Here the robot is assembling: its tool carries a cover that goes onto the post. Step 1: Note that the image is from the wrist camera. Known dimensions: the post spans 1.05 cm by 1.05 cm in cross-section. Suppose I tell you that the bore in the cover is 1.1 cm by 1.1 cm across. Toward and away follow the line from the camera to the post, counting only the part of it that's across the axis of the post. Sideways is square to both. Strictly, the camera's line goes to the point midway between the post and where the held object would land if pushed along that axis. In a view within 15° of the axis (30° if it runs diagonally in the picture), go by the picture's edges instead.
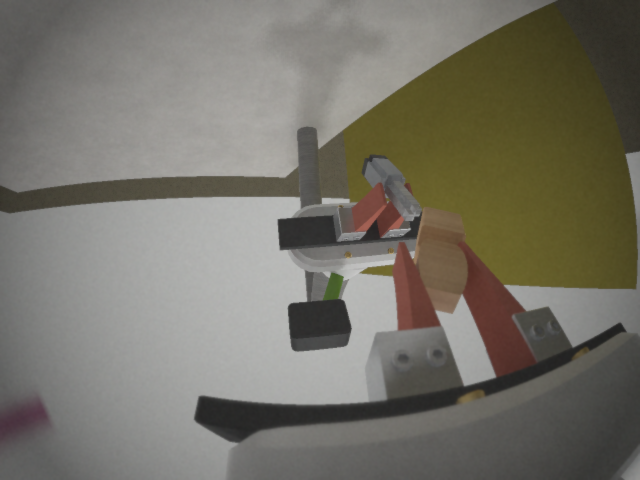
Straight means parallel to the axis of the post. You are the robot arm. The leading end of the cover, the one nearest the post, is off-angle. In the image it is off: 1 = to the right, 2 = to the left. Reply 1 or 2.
1
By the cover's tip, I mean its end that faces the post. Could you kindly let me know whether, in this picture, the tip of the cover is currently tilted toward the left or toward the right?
The tip is tilted toward the right.
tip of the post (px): (414, 215)
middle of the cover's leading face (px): (438, 227)
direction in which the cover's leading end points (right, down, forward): [0.38, -0.47, 0.79]
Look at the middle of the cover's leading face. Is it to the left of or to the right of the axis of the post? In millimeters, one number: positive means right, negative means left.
+6
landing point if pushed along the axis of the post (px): (424, 210)
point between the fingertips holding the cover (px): (428, 255)
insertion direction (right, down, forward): [-0.22, -0.68, 0.70]
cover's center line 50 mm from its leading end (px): (438, 297)
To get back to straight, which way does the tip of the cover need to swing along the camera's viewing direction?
Toward the camera
